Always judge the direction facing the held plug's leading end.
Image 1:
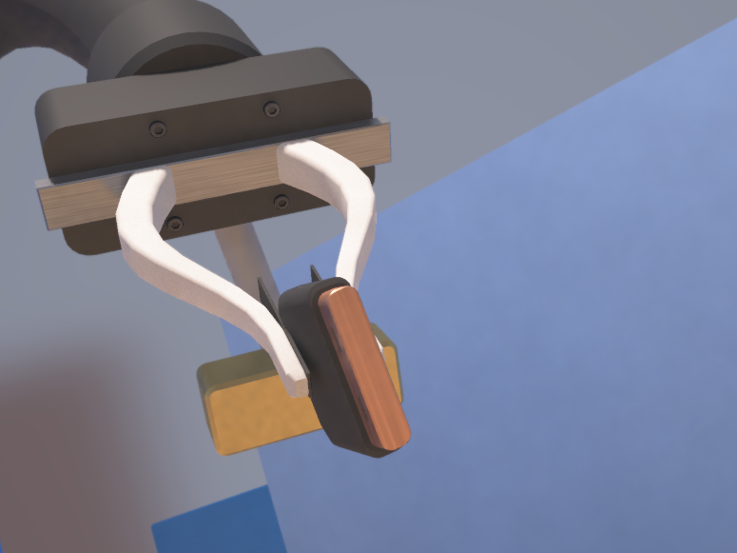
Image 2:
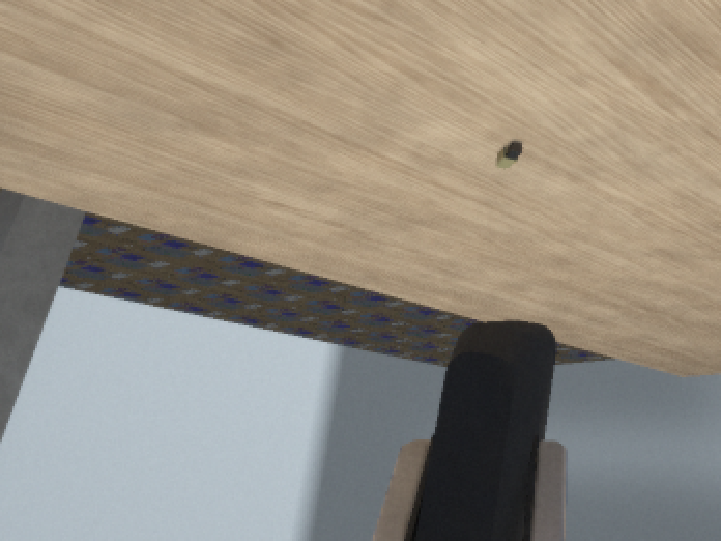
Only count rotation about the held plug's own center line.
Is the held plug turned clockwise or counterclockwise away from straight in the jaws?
counterclockwise
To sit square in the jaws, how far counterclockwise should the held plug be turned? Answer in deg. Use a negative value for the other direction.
-8
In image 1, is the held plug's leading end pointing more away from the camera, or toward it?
toward
